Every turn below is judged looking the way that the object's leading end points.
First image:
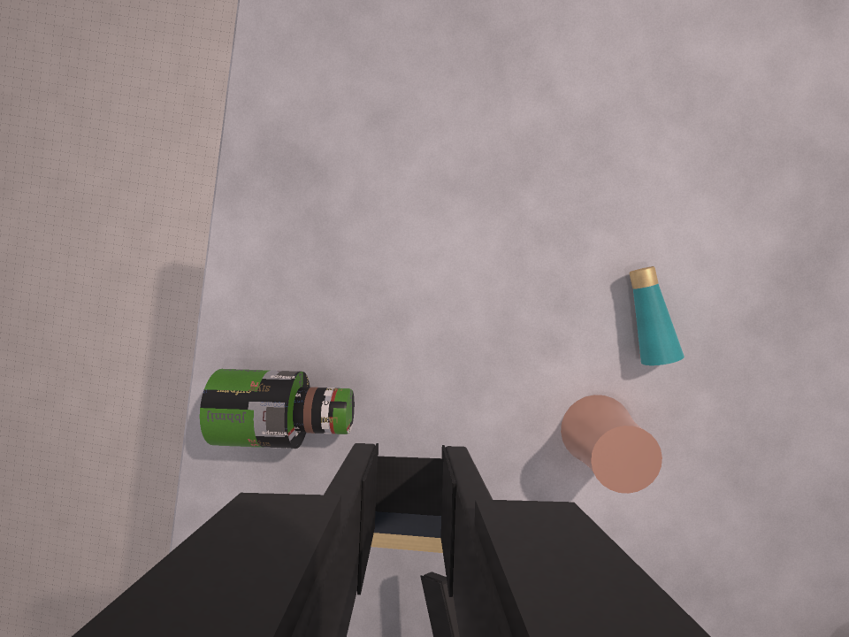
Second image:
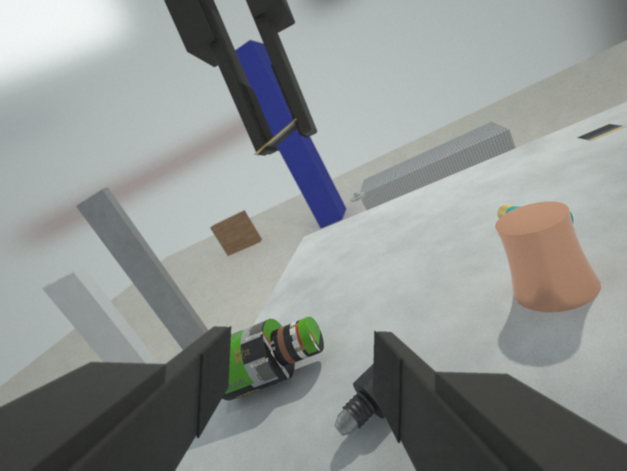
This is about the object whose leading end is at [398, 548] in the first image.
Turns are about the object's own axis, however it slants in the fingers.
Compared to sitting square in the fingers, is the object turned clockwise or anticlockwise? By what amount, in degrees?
Clockwise, 15°
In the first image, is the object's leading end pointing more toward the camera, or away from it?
Away
